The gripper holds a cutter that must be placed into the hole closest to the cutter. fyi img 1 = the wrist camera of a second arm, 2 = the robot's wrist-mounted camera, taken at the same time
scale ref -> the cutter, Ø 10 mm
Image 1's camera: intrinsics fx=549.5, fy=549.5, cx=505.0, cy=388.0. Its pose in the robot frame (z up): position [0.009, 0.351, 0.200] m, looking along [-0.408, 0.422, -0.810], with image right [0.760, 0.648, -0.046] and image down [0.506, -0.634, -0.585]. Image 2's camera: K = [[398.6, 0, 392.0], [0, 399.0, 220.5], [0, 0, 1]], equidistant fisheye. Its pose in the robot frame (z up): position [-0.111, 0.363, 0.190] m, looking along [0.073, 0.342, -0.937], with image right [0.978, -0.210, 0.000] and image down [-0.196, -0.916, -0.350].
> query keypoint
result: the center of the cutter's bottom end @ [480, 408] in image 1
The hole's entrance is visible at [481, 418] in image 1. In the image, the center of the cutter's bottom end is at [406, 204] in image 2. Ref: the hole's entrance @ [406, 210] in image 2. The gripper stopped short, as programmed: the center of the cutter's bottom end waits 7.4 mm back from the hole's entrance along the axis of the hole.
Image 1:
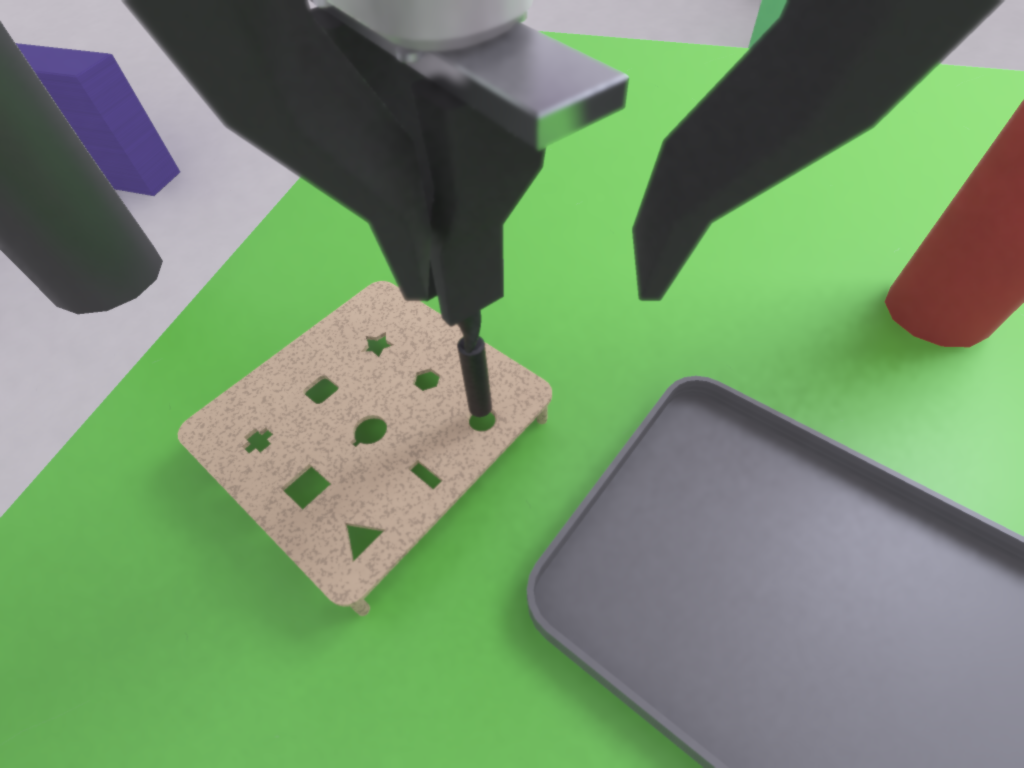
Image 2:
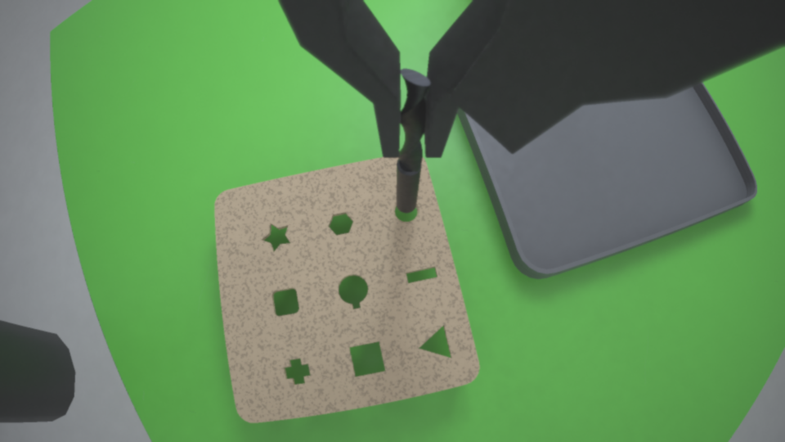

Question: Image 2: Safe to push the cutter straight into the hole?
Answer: Yes. It's lined up and straight, so slide it straight in.
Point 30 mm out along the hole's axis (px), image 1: [475, 376]
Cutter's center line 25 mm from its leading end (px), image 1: [475, 371]
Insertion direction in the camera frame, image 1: [0.05, 0.58, 0.81]
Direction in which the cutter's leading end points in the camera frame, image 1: [0.05, 0.59, 0.81]
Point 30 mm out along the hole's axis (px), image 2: [408, 184]
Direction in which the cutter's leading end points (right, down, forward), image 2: [0.00, 0.35, 0.94]
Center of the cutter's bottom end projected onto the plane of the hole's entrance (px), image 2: [405, 210]
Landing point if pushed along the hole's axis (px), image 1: [482, 418]

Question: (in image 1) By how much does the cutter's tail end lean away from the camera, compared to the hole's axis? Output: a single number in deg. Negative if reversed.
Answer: +0.2
